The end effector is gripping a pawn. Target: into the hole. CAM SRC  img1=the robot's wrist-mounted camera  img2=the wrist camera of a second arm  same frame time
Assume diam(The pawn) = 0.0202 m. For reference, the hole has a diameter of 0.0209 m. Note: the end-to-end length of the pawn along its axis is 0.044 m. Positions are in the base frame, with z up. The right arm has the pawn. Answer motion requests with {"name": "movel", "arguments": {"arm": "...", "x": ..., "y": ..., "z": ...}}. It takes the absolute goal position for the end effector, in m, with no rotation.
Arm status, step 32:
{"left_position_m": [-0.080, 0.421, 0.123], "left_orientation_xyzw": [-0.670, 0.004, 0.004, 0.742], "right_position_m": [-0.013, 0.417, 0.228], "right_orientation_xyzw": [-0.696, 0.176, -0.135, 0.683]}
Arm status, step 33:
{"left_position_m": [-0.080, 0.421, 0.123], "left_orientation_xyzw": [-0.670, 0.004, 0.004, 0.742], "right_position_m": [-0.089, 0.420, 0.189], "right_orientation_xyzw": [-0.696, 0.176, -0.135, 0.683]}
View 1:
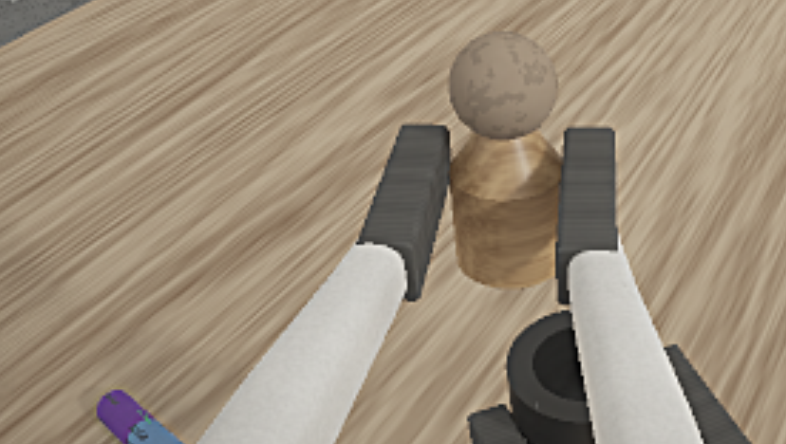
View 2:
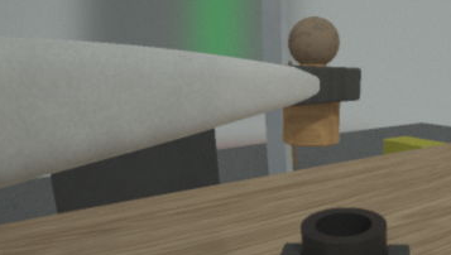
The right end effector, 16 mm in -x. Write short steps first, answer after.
Now at [-0.089, 0.420, 0.189]
Move by [-0.016, 0.000, 0.000]
x: -0.089 - 0.016 = -0.105
y: 0.420 + 0.000 = 0.420
z: 0.189 + 0.000 = 0.189
Answer: {"name": "movel", "arguments": {"arm": "right", "x": -0.105, "y": 0.420, "z": 0.189}}
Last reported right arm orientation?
[-0.696, 0.176, -0.135, 0.683]
